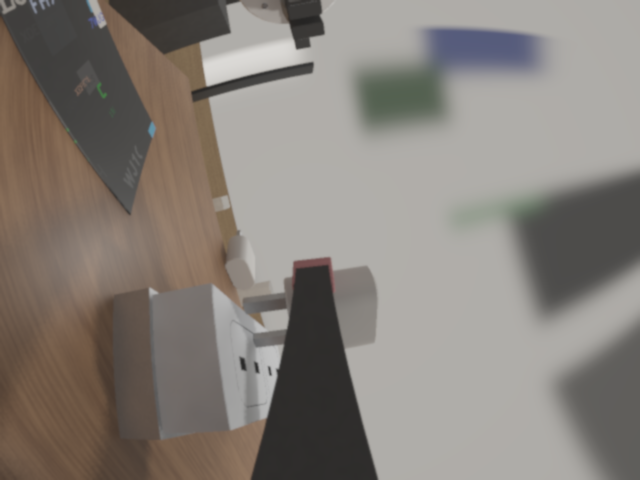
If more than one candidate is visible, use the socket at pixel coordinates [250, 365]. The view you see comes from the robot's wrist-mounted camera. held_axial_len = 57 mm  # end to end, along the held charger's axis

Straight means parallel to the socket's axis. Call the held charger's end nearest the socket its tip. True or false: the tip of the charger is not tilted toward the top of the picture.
False

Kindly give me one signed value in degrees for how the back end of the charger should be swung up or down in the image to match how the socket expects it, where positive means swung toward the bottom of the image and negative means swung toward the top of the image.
-3°

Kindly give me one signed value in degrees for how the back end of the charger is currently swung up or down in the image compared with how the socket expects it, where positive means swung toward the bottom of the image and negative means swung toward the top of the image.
+3°

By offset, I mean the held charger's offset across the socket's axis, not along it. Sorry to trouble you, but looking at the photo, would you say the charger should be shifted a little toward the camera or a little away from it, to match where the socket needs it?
toward

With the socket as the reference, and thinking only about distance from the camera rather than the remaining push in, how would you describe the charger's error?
Further from the camera than the target

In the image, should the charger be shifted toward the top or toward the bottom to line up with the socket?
Toward the bottom

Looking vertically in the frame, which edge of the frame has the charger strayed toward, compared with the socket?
The top edge

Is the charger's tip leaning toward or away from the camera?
It's leaning toward the camera.
